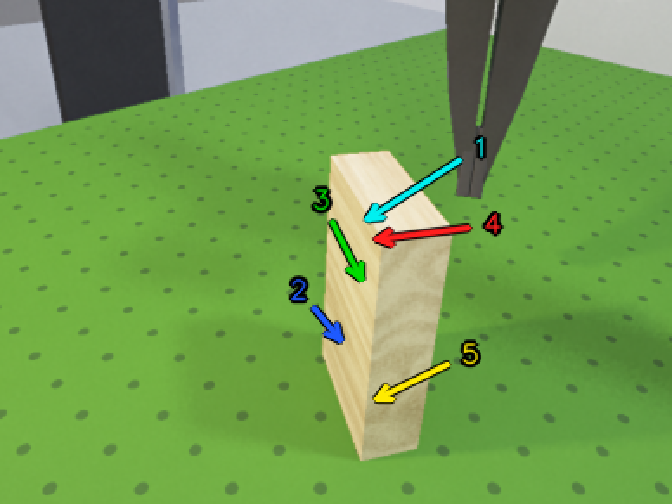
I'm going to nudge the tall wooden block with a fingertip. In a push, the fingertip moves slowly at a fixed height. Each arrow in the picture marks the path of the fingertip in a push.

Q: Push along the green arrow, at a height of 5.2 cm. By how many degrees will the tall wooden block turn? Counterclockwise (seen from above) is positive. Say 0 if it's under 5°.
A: 0
